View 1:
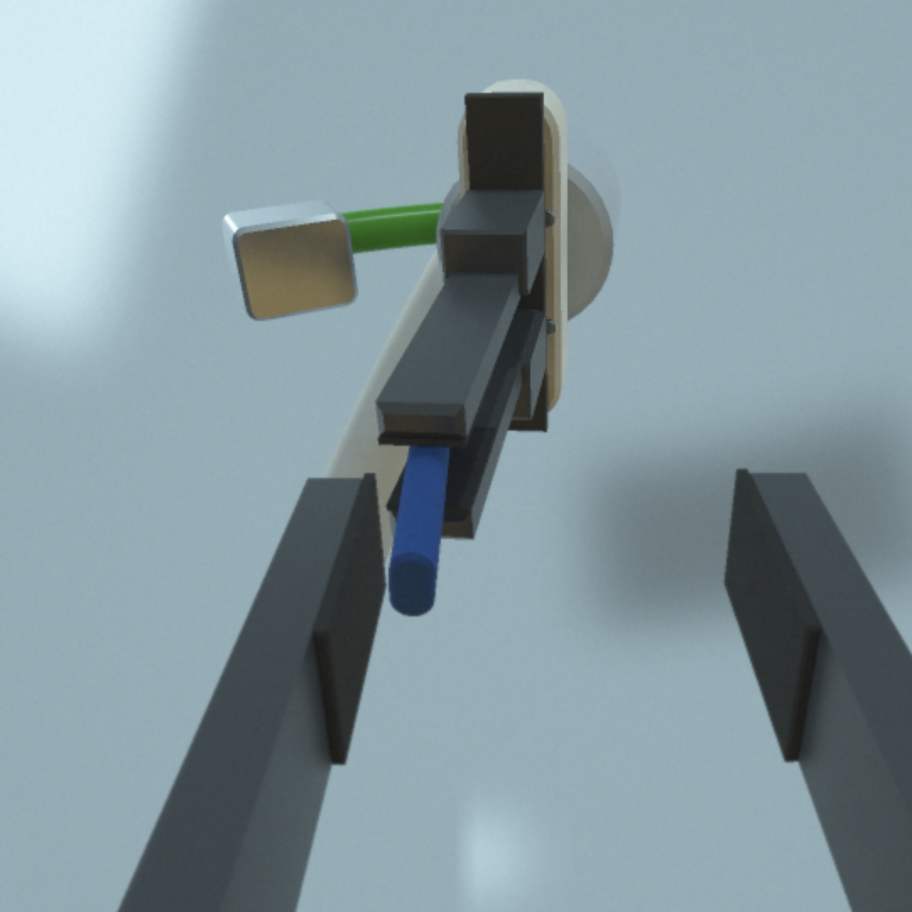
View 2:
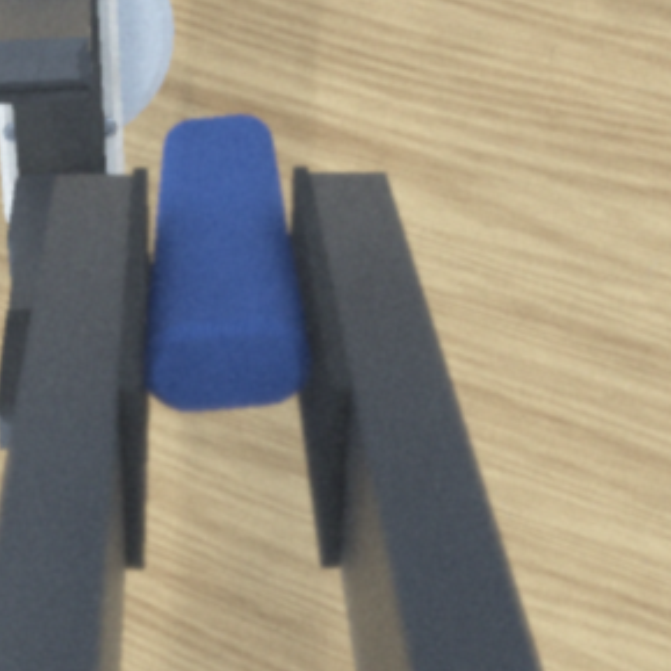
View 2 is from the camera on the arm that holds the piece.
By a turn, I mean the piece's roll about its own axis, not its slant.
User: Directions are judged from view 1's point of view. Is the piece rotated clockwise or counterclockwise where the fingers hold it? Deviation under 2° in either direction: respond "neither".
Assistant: clockwise
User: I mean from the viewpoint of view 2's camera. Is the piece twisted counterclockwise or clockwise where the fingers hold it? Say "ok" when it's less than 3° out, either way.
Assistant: counterclockwise
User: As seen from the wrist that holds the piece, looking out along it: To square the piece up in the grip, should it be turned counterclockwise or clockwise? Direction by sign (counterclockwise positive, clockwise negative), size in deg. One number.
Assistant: -5.2
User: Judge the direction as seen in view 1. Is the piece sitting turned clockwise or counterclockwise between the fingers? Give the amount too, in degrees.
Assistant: clockwise, 5.2°
